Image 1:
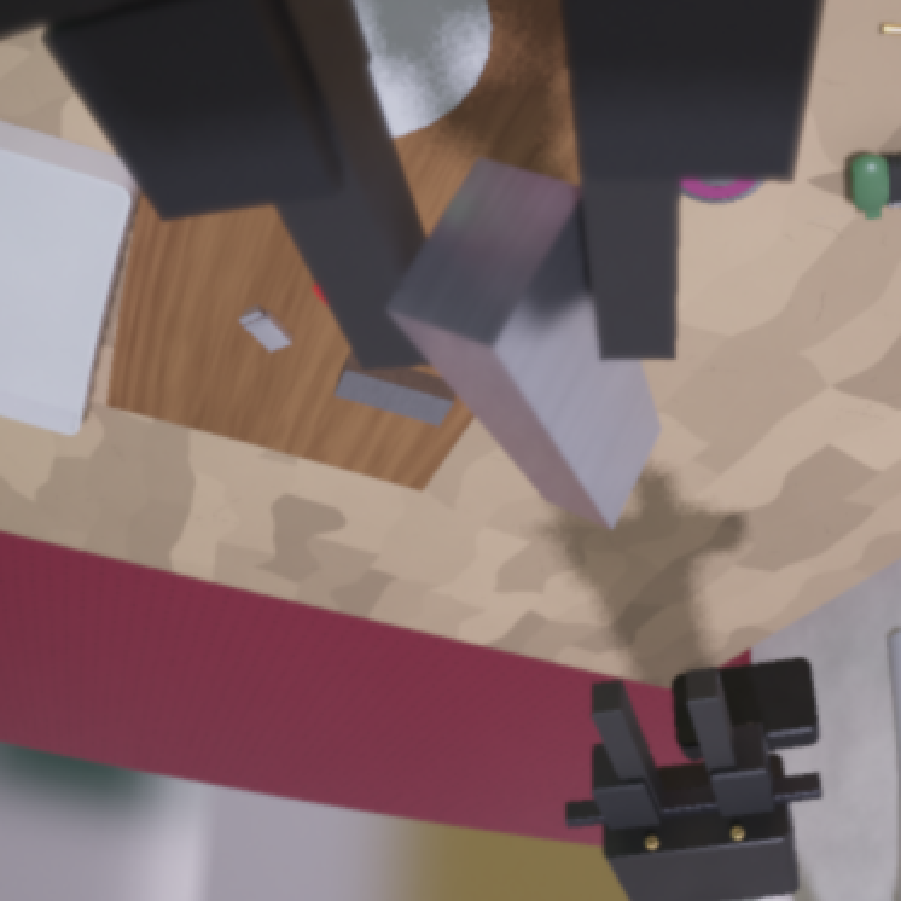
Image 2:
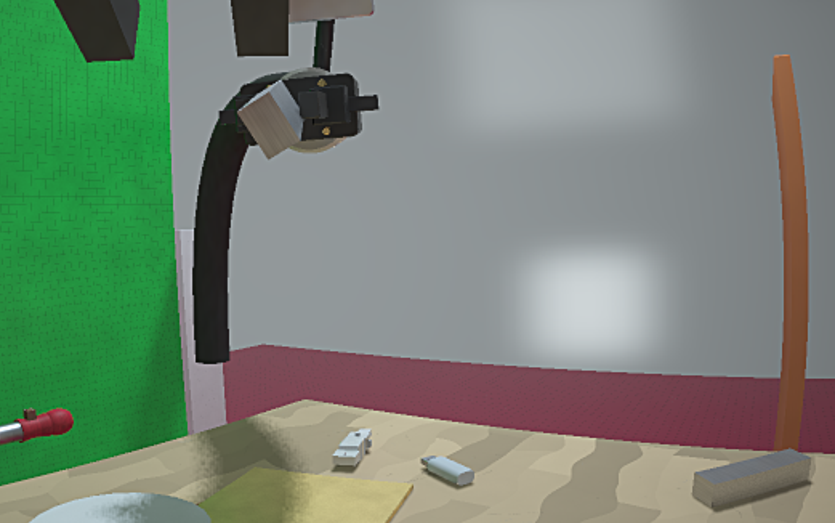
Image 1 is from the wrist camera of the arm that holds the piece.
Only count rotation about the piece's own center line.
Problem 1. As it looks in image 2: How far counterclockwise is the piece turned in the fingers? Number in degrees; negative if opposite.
25.6
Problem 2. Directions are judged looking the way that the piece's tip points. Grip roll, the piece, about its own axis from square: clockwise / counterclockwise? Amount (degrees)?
clockwise, 25.6°
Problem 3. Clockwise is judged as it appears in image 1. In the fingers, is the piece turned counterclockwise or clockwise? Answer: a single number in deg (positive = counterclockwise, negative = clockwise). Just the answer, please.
-25.6
